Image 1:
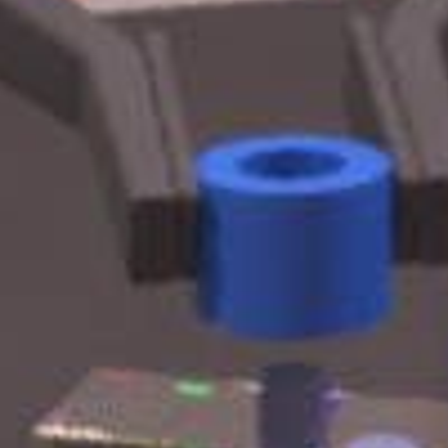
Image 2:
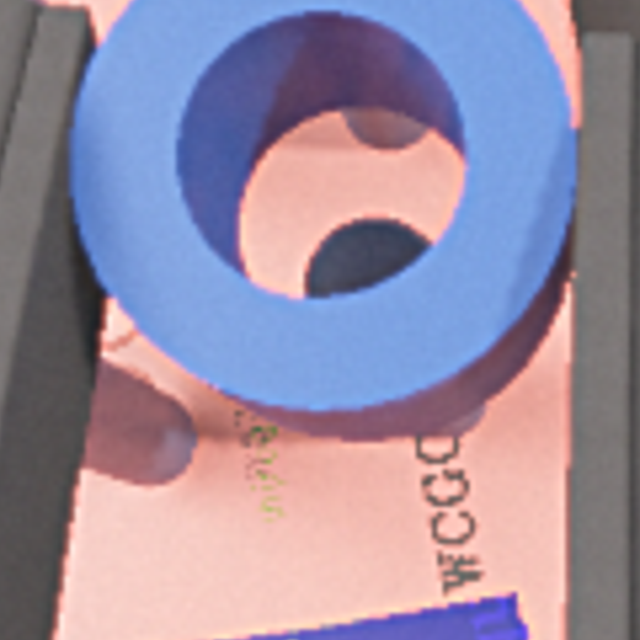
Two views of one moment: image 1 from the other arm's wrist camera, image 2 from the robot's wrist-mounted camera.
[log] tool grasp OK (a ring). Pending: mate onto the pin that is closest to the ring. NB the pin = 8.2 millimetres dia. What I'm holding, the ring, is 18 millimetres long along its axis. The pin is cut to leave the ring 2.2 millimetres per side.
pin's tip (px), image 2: (374, 286)
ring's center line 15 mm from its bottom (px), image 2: (327, 165)
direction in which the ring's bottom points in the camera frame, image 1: [0.10, 0.95, 0.29]
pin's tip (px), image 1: (292, 373)
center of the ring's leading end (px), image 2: (361, 228)
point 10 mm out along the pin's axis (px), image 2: (355, 255)

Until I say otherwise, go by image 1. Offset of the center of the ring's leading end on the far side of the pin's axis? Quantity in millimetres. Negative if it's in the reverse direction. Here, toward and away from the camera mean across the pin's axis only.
-1.6
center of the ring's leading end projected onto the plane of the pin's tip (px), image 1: (294, 378)
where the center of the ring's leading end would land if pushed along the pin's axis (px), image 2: (377, 257)
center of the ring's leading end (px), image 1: (293, 308)
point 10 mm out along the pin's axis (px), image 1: (290, 294)
